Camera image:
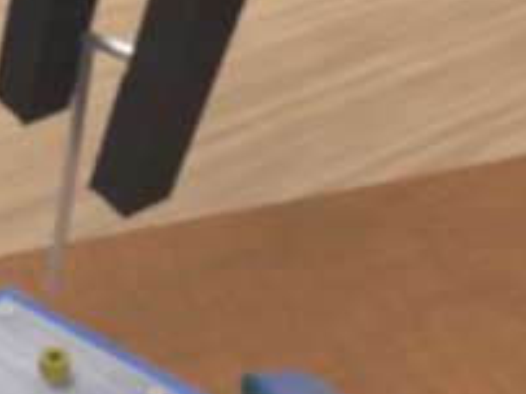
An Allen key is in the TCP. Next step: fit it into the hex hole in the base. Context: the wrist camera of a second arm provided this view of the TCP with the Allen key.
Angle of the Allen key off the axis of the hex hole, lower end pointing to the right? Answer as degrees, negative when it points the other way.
-9

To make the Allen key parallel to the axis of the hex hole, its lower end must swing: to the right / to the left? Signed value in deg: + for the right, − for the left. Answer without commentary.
+9

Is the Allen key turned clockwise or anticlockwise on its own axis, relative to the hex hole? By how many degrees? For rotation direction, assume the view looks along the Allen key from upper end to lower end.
Can't tell exactly from this view: somewhere between 65° clockwise and 1° anticlockwise. A closer look or another angle would help.

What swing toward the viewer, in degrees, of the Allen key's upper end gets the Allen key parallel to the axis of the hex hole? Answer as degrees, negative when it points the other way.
+11

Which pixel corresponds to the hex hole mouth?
[54, 355]

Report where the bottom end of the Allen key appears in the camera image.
[51, 293]

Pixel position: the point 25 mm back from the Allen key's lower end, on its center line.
[64, 208]

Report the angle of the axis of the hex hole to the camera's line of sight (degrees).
48°

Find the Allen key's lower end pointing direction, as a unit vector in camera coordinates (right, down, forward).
[-0.14, 0.87, 0.47]

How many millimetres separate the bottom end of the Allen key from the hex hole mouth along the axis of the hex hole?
22.2 mm

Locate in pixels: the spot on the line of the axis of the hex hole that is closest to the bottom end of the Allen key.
[53, 293]

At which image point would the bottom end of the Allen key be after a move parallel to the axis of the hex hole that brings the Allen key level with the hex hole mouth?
[52, 355]

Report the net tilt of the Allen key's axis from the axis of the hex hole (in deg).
14°
